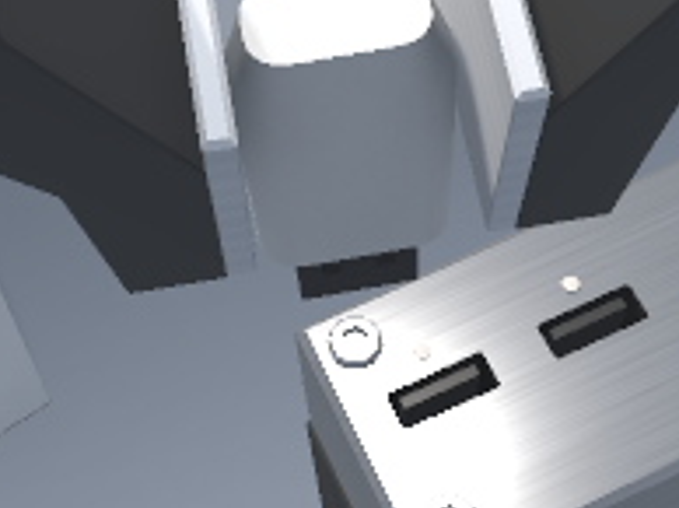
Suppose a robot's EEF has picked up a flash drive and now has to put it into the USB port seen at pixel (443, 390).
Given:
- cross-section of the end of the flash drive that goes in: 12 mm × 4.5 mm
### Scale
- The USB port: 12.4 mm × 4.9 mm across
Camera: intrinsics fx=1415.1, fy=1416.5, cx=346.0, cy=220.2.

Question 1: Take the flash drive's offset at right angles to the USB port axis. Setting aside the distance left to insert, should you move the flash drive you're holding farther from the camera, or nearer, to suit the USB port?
Nearer
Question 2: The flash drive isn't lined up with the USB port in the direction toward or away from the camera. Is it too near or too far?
Too far
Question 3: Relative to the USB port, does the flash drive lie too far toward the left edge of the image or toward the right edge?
It lies too far toward the left edge.
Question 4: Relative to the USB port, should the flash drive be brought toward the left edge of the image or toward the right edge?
It should be brought toward the right edge.
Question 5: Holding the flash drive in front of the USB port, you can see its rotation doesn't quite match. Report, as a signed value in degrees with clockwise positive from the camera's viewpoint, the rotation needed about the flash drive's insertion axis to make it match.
-15 degrees
